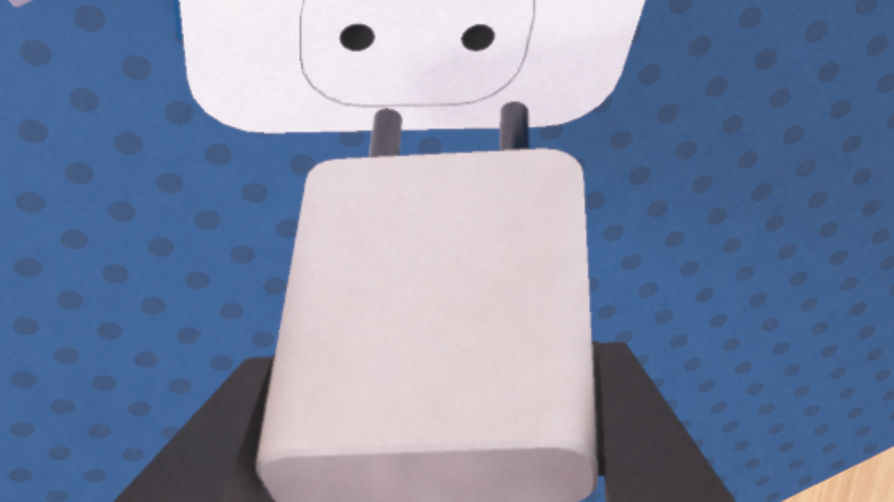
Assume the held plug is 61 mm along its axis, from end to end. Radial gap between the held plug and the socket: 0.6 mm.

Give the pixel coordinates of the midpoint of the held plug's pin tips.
[451, 113]

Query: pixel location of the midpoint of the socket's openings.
[418, 37]

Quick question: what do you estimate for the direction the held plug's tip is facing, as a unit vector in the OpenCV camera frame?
[0.00, -0.79, 0.61]

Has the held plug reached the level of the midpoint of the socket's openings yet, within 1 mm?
No

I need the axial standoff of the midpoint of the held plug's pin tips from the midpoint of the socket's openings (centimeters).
1.49

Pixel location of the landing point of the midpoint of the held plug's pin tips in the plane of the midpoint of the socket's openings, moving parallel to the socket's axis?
[435, 47]

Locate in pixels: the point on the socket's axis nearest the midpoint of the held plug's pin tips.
[434, 104]

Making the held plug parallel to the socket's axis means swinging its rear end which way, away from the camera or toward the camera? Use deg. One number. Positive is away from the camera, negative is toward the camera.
4

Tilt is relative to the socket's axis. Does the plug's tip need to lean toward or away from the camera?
It needs to lean toward the camera.

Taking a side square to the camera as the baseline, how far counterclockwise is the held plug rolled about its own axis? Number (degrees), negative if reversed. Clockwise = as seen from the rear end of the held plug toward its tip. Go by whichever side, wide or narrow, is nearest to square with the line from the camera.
10

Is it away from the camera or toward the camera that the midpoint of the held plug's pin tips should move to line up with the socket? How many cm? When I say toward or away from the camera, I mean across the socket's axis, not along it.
0.26 cm toward

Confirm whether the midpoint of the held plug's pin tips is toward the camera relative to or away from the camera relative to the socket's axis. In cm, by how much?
0.26 cm away

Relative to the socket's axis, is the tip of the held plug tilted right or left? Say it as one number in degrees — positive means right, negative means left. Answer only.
12

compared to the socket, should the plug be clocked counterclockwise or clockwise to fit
clockwise

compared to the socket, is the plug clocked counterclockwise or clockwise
counterclockwise
